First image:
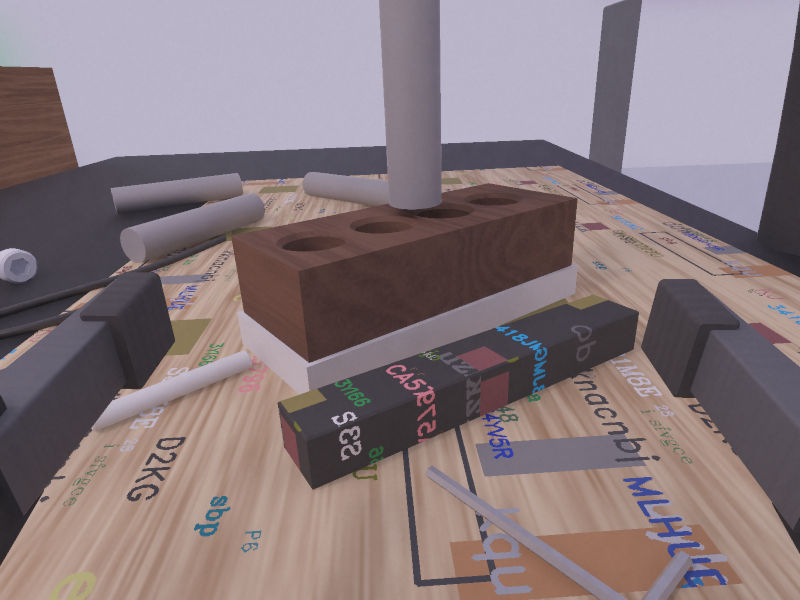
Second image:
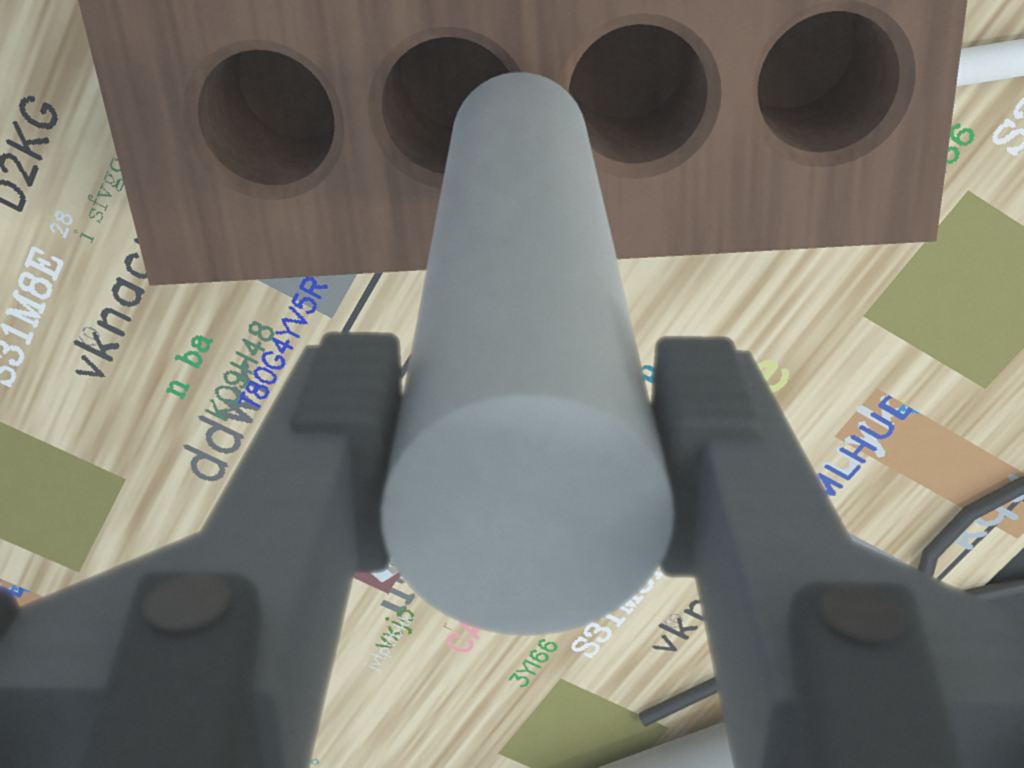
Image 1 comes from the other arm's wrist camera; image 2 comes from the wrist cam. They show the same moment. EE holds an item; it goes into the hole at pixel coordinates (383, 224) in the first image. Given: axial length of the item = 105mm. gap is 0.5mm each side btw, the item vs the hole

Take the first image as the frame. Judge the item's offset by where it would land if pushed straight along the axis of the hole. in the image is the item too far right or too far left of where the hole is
too far right

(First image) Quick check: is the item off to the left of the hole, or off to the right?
It's off to the right.

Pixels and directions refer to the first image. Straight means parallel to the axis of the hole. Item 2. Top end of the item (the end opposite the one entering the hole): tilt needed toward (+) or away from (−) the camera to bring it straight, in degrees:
-2°

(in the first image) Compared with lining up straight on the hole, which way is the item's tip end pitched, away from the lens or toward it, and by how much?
Away from the lens, 2°

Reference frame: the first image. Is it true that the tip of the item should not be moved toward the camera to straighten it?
No

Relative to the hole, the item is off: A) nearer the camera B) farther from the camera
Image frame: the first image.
B
